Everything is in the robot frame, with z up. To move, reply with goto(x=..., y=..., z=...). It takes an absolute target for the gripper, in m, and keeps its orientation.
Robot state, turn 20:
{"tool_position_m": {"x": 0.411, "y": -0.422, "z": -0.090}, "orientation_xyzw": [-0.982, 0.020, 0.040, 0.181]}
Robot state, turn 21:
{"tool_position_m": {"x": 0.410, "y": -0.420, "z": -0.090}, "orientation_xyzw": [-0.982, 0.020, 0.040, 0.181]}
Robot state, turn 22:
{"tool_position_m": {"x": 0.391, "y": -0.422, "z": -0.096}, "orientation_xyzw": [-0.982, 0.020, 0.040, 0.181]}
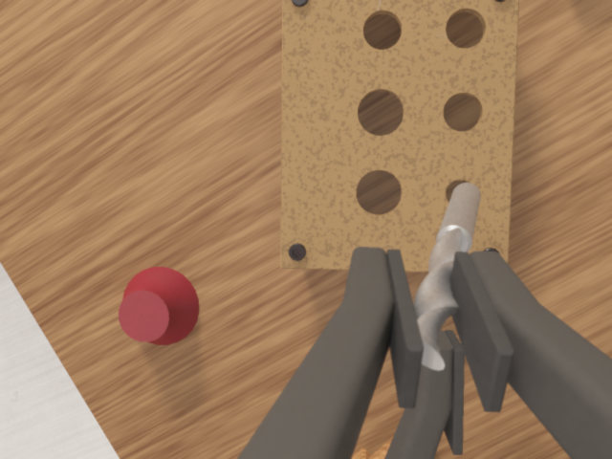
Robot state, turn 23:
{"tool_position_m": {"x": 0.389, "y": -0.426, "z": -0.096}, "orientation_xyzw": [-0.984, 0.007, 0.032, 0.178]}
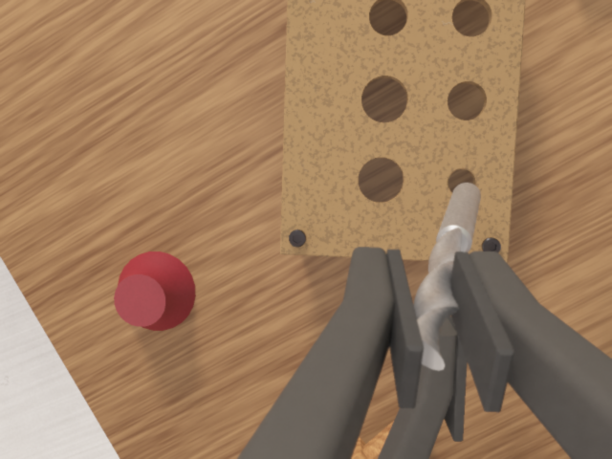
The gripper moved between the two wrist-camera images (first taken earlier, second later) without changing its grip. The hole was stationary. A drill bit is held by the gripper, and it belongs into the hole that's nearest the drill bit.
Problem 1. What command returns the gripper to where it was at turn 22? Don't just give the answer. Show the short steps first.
Now at {"x": 0.389, "y": -0.426, "z": -0.096}
Move by {"x": 0.002, "y": 0.004, "z": 0.000}
x: 0.389 + 0.002 = 0.391
y: -0.426 + 0.004 = -0.422
z: -0.096 + 0.000 = -0.096
=> goto(x=0.391, y=-0.422, z=-0.096)
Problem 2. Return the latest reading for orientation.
[-0.984, 0.007, 0.032, 0.178]
